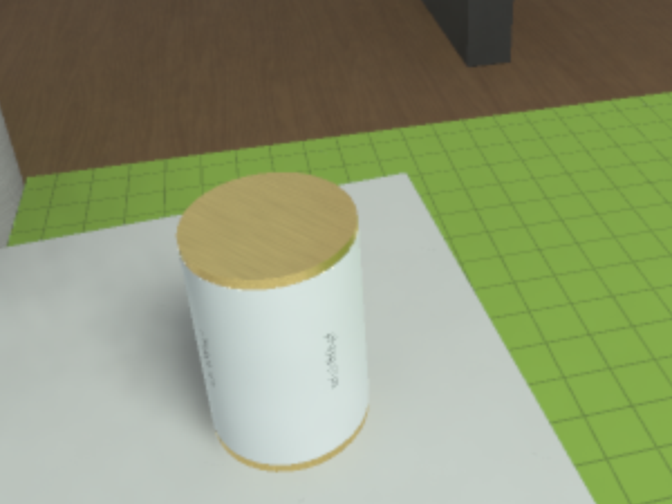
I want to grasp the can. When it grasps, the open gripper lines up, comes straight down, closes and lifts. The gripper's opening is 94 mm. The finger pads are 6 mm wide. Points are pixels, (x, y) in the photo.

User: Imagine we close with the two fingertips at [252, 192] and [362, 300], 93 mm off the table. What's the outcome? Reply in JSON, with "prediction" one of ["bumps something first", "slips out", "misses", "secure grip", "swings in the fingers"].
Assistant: {"prediction": "secure grip"}
